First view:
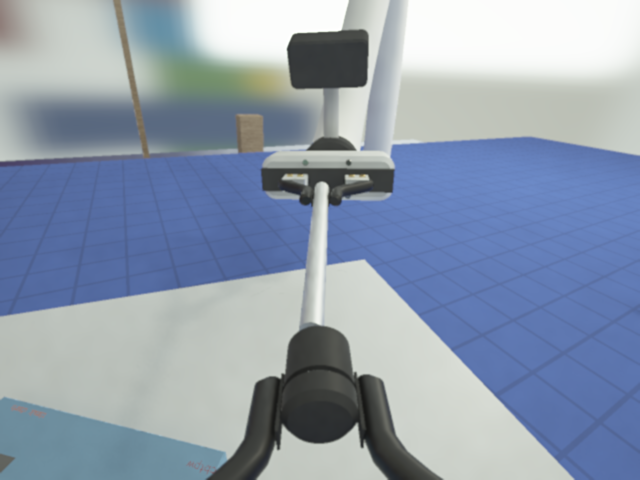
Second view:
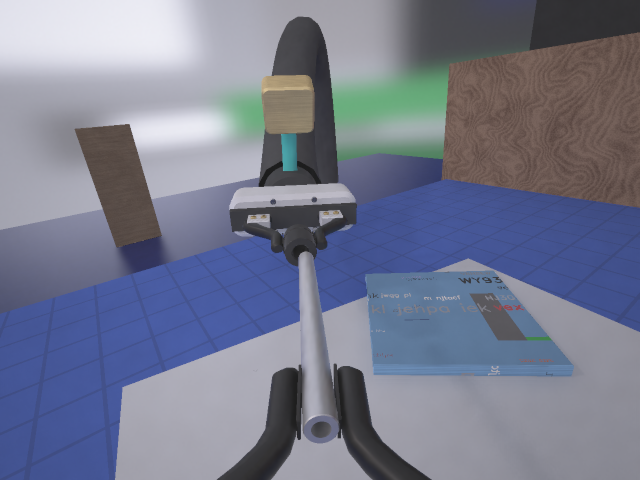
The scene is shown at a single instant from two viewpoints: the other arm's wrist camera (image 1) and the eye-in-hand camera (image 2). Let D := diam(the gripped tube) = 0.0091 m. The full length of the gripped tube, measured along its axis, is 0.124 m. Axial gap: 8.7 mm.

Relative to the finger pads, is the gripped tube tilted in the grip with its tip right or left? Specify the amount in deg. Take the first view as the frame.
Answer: 3° right
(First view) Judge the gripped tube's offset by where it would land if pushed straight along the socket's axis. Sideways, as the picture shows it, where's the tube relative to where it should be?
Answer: Too far left
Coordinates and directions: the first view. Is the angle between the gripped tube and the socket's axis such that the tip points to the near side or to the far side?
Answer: Far side
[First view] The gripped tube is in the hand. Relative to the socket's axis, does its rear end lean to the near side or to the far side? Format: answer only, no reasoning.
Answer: Near side
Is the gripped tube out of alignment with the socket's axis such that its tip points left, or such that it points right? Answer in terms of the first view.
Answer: Left
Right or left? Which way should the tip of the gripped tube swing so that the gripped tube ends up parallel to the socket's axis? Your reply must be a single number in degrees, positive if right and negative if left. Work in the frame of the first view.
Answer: 3
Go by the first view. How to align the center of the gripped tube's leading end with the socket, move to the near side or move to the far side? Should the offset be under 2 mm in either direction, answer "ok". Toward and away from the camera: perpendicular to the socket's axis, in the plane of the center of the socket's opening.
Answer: ok
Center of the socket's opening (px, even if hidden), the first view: [318, 349]
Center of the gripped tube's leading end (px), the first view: [311, 331]
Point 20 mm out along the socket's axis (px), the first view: [318, 311]
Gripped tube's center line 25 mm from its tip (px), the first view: [314, 284]
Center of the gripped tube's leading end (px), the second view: [305, 258]
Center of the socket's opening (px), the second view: [300, 252]
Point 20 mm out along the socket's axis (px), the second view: [303, 267]
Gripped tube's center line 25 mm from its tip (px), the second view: [307, 274]
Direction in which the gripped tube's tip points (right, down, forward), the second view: [-0.07, -0.28, 0.96]
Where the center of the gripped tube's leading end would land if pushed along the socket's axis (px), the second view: [304, 252]
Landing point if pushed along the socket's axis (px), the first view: [311, 349]
